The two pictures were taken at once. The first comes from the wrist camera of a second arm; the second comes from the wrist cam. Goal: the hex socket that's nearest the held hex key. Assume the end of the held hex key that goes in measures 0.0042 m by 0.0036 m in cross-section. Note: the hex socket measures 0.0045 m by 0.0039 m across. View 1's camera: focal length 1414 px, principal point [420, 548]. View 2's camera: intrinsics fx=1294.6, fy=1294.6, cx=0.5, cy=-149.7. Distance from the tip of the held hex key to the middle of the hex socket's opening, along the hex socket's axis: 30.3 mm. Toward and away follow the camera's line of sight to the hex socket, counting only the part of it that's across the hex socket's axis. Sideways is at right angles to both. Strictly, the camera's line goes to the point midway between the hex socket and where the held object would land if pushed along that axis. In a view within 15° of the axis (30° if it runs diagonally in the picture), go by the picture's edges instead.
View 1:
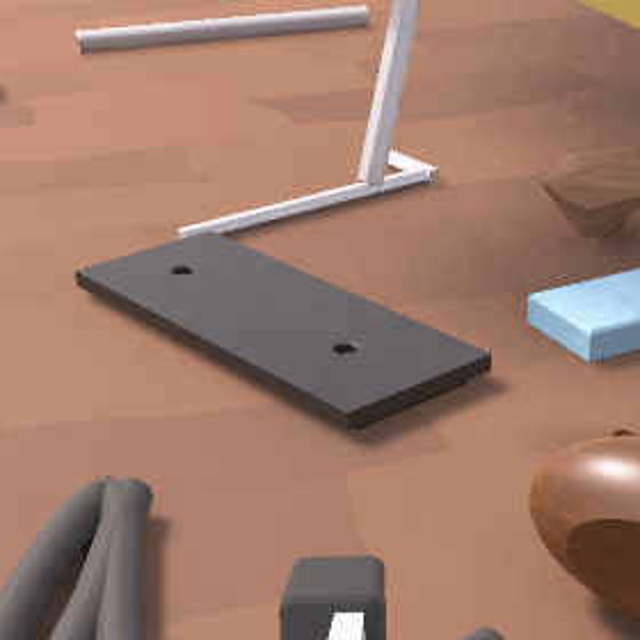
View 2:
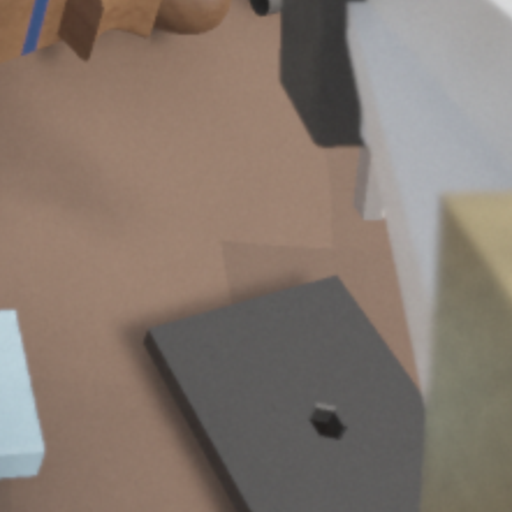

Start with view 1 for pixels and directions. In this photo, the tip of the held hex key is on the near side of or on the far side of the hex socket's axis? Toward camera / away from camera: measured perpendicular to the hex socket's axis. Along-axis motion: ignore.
near side

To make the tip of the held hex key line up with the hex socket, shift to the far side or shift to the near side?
far side

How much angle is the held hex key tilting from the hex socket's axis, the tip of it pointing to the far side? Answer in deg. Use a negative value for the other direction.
-13

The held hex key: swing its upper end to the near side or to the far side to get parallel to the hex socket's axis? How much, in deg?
13° to the near side

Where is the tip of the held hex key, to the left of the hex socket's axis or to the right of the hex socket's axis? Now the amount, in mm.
5 mm right

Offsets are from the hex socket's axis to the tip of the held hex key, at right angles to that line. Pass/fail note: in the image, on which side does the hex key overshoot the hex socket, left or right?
Right

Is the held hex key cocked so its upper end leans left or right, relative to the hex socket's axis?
right
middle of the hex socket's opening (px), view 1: [345, 347]
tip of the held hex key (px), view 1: [370, 183]
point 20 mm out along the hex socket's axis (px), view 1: [340, 233]
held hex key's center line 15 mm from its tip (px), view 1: [390, 82]
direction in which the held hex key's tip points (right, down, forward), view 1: [-0.22, 0.92, 0.32]
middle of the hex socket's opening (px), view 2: [327, 421]
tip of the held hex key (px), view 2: [370, 207]
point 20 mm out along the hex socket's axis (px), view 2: [381, 323]
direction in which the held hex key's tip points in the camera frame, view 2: [0.12, 0.73, 0.67]
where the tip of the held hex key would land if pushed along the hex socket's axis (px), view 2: [293, 361]
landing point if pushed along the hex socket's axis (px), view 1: [375, 364]

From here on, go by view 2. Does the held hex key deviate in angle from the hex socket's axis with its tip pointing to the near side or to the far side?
far side
